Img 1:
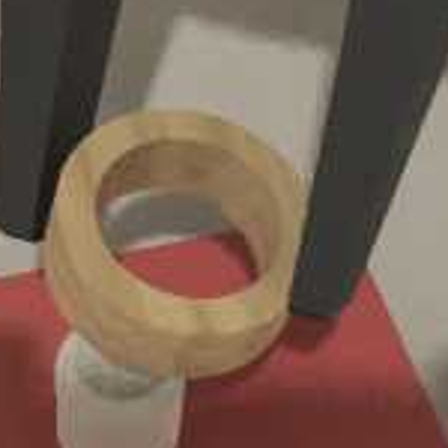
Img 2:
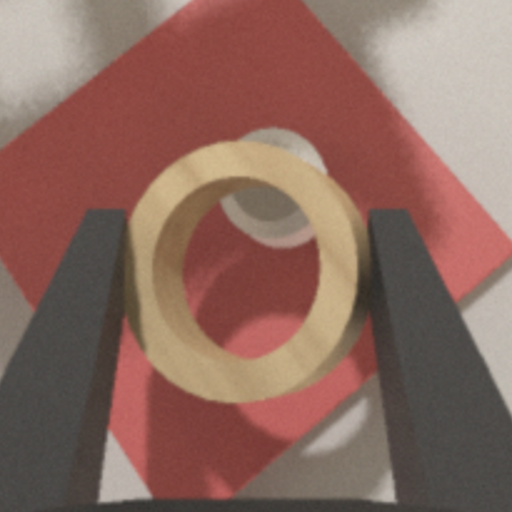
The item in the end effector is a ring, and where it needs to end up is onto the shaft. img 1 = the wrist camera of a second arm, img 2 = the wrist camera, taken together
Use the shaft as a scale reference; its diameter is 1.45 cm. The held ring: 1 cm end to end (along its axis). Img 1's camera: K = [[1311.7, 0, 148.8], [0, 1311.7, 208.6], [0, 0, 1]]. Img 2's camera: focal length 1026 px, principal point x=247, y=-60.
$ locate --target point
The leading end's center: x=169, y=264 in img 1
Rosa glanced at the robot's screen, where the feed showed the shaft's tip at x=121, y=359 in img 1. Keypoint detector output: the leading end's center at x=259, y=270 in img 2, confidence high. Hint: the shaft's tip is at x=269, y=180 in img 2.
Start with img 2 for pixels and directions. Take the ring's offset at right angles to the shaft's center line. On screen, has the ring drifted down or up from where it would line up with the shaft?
Down

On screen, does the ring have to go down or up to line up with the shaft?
Up

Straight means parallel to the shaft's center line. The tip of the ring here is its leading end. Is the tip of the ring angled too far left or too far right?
Too far right

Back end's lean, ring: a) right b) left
b
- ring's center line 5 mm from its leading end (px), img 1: x=179, y=240
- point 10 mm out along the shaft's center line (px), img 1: x=123, y=308
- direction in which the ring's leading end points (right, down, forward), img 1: [-0.20, 0.56, 0.81]
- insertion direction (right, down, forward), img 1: [-0.04, 0.62, 0.79]
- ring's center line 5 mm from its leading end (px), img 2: x=247, y=268
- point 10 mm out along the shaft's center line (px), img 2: x=260, y=168
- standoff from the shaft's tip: 3.6 mm
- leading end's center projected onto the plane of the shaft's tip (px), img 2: x=263, y=272
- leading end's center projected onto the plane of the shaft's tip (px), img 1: x=168, y=282
